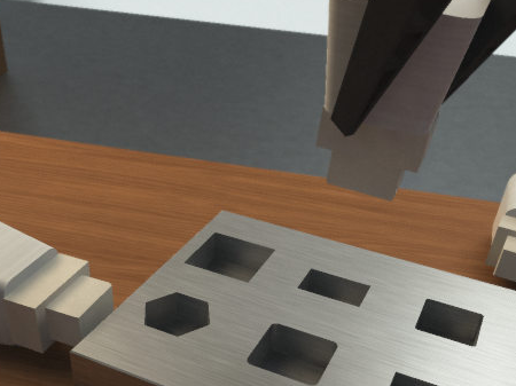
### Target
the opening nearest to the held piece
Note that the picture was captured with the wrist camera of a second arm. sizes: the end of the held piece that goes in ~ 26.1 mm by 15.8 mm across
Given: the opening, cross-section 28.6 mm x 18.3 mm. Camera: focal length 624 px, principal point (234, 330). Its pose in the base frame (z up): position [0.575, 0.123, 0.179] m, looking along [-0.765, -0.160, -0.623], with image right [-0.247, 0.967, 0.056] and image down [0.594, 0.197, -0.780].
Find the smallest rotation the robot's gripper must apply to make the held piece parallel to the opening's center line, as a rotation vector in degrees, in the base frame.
[3, -2, 0]
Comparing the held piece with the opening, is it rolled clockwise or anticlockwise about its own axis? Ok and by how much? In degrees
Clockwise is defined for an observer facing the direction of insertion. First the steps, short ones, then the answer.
Across its leading end, its midline runs from (332, 175) to (394, 192)
Matched to the opening, that would run from (333, 175) to (394, 193)
So it's rolled about 2° anticlockwise
Final answer: 2 deg anticlockwise
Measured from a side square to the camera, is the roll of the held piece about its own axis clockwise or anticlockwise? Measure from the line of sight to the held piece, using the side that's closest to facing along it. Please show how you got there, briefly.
Across its leading end, its midline runs from (332, 175) to (394, 192)
Square to the camera, that would run from (331, 177) to (395, 190)
So it's rolled about 7° clockwise
Final answer: Clockwise
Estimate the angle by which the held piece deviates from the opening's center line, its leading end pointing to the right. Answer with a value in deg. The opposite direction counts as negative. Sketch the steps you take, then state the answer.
Leading end at (363, 184)
30 mm back along its center line: (382, 107)
If it were straight, that would be at (378, 106)
The difference has a component of 4.2 px to the right
At about 2.85 px/mm, that's 4.2 / 2.85 = 1.5 mm
Its back end leans asin(1.5 / 30) = 3° that way, so its leading end points to the left
Final answer: -3
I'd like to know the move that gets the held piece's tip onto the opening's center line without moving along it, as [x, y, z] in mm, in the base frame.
[-5.1, -3.8, 0.0]
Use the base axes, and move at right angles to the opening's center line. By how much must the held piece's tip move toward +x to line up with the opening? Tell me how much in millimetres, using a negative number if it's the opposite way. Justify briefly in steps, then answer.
Move to the right ≈ -3.7 mm, along [-0.01, 1.00, 0.00]
Move away from the viewer ≈ 5.2 mm, along [-1.00, -0.01, 0.00]
x: -3.7 × -0.01 + 5.2 × -1.0 = -5.2 mm
Final answer: -5.2
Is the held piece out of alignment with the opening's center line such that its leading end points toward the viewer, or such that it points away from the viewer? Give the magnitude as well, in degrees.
2 deg away
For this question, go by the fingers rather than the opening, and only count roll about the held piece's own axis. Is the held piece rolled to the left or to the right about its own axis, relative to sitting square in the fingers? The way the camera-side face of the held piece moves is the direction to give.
Right
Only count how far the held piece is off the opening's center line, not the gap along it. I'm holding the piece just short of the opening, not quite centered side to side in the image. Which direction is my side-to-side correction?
Leftward.
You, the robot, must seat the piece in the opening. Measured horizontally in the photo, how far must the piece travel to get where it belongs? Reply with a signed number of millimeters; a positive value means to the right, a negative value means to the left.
-3.7 mm
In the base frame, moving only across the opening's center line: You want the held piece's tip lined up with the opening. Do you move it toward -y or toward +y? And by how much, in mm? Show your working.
Move to the right ≈ -3.7 mm, along [-0.01, 1.00, 0.00]
Move away from the viewer ≈ 5.2 mm, along [-1.00, -0.01, 0.00]
y: -3.7 × 1.0 + 5.2 × -0.01 = -3.8 mm
Final answer: 3.8 mm -y
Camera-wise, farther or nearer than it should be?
Nearer
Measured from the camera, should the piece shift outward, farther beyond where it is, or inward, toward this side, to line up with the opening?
Outward
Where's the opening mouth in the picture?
(334, 287)
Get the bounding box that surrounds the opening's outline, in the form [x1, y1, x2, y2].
[297, 268, 370, 307]
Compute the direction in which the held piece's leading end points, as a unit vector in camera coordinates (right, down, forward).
[-0.10, 0.75, 0.66]
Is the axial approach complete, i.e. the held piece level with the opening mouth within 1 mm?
No
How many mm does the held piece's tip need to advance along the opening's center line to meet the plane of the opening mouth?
52.6 mm
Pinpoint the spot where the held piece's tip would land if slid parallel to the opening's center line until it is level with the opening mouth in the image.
(341, 294)
